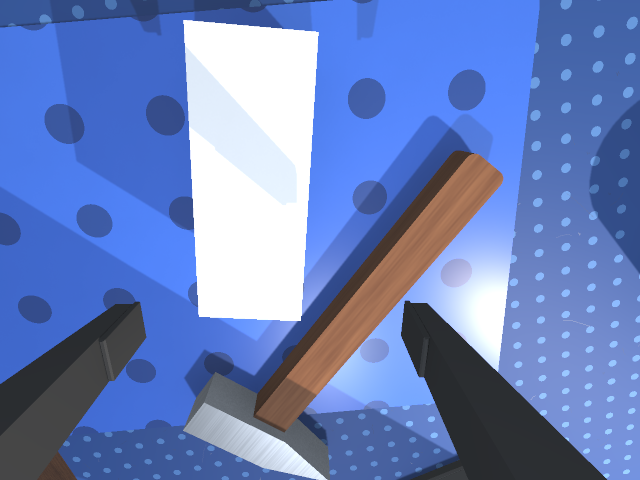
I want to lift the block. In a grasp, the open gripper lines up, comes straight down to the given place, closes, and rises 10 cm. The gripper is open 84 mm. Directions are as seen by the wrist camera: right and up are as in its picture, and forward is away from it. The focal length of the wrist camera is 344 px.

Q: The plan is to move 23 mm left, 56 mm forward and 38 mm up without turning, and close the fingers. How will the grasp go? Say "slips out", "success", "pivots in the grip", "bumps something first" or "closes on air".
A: success

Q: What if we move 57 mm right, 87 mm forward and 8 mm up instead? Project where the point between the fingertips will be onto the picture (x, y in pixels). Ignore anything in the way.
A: [392, 271]

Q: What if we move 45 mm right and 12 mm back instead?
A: [424, 328]

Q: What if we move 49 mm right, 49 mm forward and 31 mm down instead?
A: [393, 360]

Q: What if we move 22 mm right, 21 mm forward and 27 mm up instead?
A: [337, 236]
